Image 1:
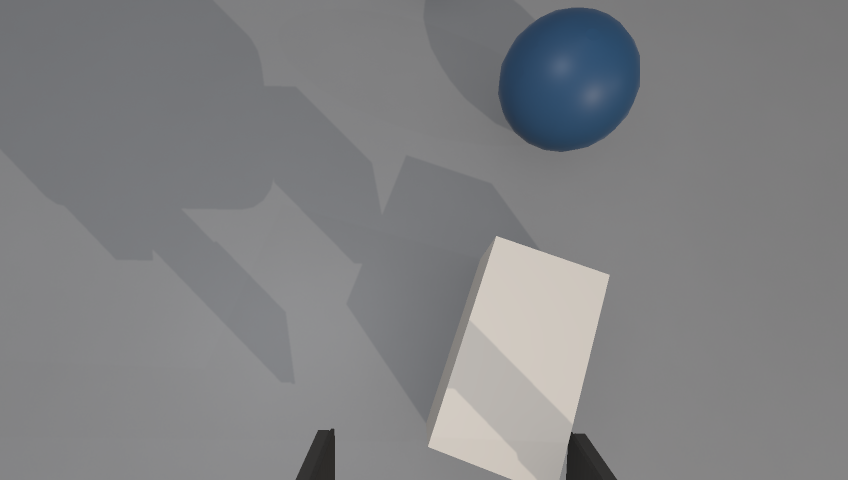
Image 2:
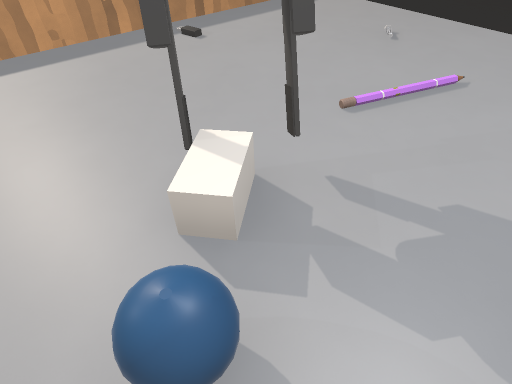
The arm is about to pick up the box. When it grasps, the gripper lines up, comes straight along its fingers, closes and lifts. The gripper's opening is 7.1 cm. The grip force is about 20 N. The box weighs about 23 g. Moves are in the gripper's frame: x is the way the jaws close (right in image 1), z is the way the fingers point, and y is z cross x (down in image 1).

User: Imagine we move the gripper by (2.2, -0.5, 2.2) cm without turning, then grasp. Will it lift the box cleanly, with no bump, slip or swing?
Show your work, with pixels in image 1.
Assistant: Open fingertips: (409, 407) and (606, 410)
Their height above the table: 0.9 cm
Way in: clear.
The fingers overlap it by 3.3 cm from their tips.
Width at the pads: 4.3 cm
Once gripped, the pads press on it about 5° from head-on.
Weight: about 23 g
Center of mass: (510, 355)
The pads can hold that.
Answer: Yes.
